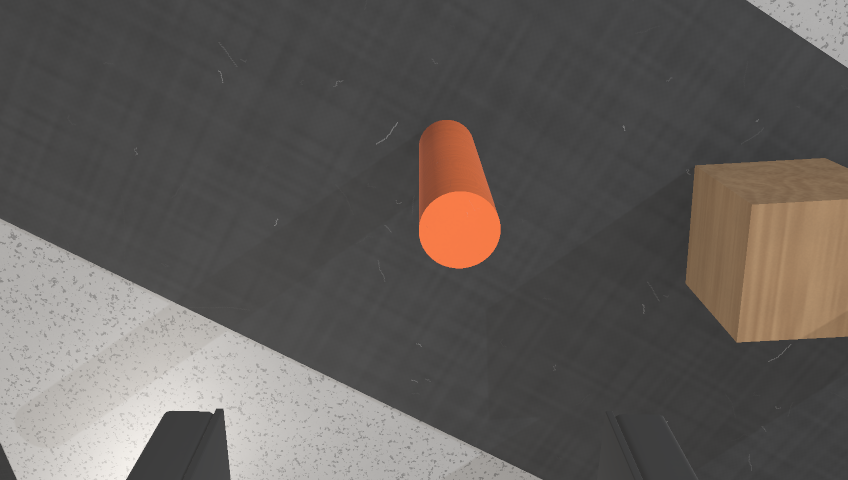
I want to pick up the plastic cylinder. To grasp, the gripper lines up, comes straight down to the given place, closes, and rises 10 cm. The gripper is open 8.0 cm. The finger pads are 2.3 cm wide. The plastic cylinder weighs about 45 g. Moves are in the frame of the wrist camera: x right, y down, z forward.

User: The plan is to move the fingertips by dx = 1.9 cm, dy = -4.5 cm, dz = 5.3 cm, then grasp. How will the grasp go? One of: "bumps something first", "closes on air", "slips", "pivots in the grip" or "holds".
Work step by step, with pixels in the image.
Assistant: Open fingertips: (344, 242) and (619, 244)
Their height above the table: 11.3 cm
Way in: clear.
Between the pads: nothing. They close 0.5 cm short of it.
Answer: closes on air
